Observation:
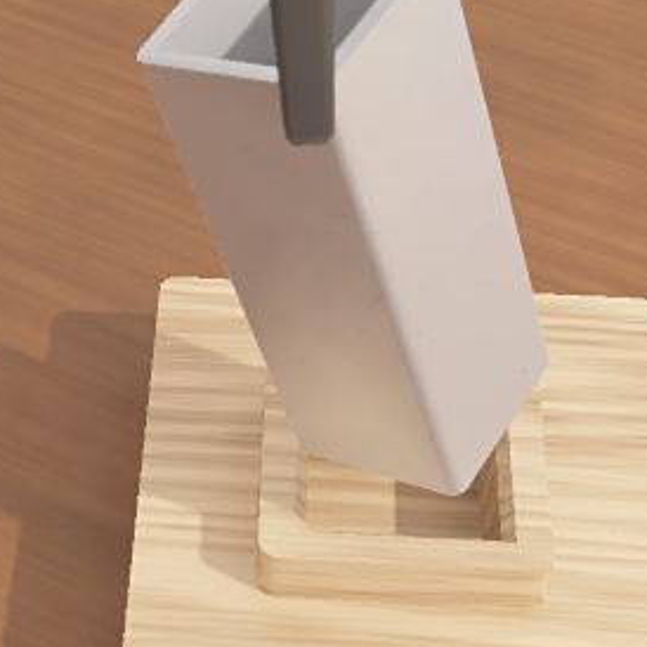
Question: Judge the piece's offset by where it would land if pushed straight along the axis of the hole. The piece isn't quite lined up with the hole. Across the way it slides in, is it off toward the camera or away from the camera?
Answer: toward
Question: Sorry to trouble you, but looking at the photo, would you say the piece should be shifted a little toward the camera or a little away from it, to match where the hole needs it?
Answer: away
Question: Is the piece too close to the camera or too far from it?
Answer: Too close
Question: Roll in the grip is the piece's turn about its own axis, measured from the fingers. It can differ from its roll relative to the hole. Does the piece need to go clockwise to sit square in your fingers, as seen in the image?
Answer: No
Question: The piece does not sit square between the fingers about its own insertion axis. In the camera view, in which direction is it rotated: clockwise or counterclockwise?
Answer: Clockwise
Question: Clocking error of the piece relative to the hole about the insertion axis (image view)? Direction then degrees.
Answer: CW 31 deg
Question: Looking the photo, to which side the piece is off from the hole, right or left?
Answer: Right
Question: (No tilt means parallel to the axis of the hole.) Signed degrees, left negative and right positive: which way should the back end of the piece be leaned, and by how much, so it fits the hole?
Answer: +19°
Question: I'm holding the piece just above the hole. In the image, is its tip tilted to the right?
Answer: Yes
